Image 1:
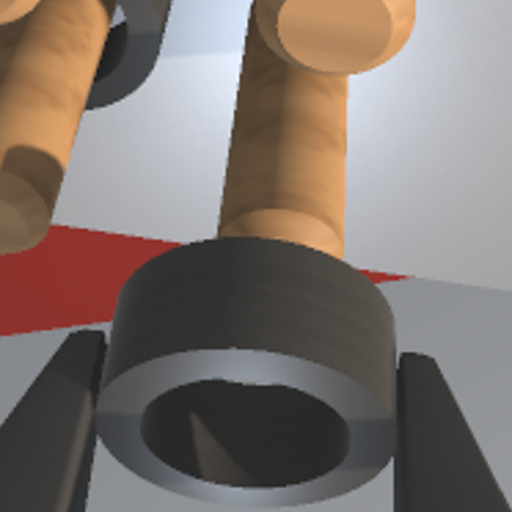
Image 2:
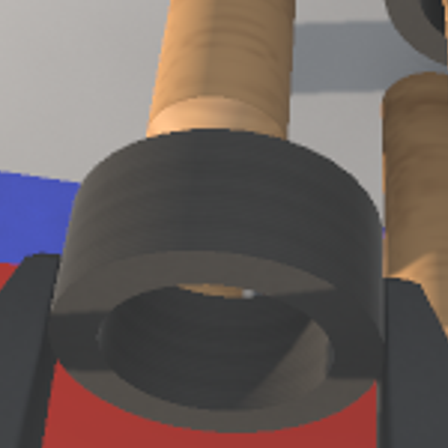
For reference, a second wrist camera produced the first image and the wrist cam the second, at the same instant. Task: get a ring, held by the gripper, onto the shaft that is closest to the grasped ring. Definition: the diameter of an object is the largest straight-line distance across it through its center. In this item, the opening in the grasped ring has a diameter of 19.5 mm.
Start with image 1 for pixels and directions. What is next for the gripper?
It's lined up and straight, so push it straight on.
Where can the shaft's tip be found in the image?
(277, 268)
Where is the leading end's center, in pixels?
(254, 329)
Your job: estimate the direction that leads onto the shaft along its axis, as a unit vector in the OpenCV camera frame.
[0.04, -0.75, 0.67]
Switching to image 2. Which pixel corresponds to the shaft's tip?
(214, 163)
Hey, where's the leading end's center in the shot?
(226, 234)
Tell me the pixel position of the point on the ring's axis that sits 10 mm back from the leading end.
(217, 327)
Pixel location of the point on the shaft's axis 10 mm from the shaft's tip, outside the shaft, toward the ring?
(204, 247)
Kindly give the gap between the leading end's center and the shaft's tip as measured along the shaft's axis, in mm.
8.2 mm
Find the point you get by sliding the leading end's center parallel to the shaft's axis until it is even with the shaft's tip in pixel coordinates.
(233, 165)
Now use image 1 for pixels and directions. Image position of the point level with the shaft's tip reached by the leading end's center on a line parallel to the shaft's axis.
(260, 266)
